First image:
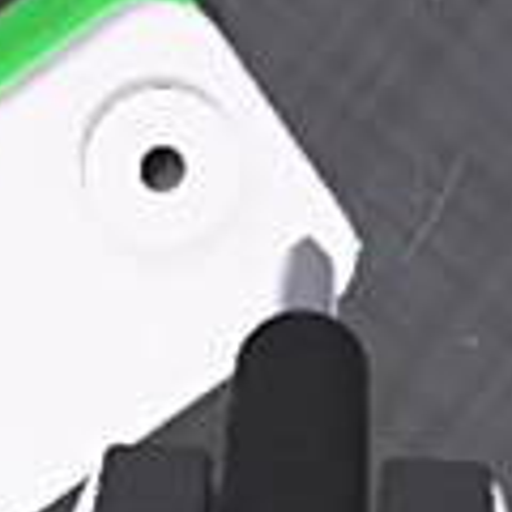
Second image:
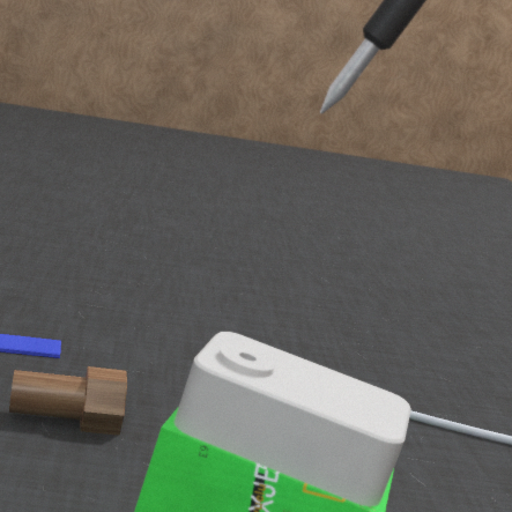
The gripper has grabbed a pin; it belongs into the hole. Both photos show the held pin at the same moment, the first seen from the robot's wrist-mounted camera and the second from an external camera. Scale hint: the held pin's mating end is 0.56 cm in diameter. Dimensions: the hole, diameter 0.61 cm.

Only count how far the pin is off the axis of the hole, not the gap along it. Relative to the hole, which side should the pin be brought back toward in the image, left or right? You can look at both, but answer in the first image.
Left
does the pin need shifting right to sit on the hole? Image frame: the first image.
no
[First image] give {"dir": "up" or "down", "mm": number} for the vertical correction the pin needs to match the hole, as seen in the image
{"dir": "down", "mm": 2.2}
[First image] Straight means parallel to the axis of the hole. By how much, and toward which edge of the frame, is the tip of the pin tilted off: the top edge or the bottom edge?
14° toward the top edge
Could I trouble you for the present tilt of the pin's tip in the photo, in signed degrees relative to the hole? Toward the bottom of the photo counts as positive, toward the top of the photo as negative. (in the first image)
-14°
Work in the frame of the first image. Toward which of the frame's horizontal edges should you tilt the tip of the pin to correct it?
Toward the bottom edge
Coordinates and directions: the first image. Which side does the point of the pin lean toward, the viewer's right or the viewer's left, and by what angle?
The viewer's right, 11°
